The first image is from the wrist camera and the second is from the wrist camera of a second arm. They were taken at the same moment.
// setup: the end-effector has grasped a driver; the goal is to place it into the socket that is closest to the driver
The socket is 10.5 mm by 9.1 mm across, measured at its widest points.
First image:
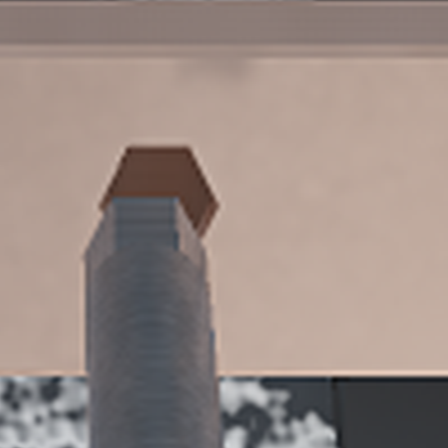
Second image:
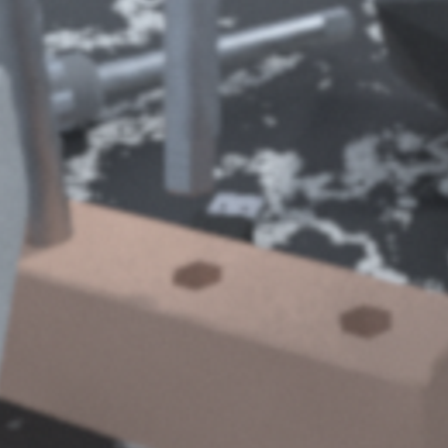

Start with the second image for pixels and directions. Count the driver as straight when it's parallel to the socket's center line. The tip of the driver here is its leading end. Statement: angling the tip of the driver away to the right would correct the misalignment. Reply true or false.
true
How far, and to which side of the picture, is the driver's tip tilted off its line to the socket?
6° to the left
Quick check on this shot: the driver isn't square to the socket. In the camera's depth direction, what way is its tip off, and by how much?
Toward the camera, 13°
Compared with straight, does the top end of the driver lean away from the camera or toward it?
away
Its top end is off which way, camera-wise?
Away from the camera.
